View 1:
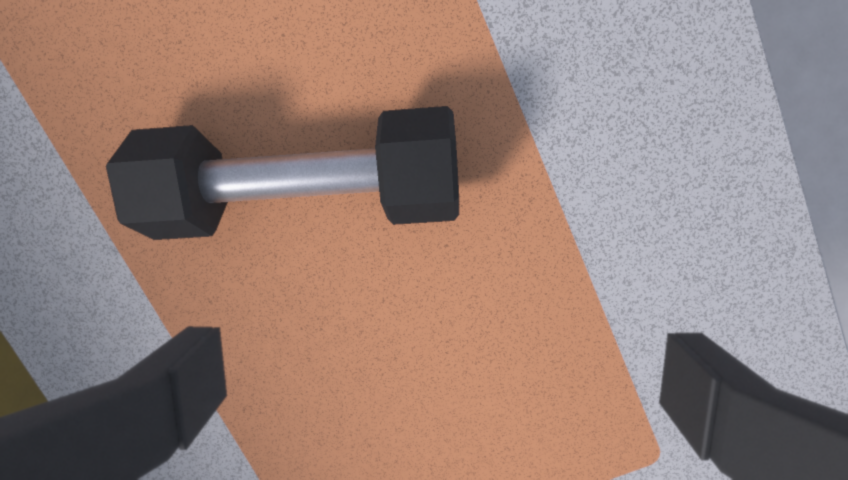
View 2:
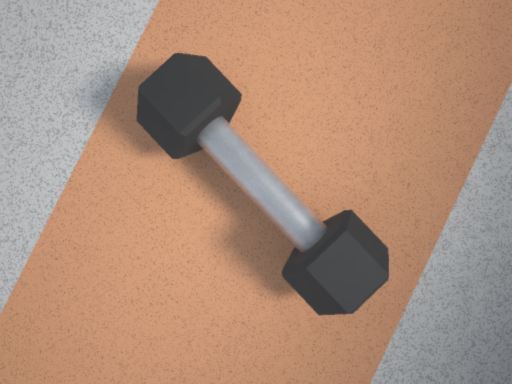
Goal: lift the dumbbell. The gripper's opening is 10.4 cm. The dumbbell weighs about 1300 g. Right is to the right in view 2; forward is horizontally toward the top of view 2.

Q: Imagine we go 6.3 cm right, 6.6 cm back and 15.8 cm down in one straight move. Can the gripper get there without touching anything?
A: No.
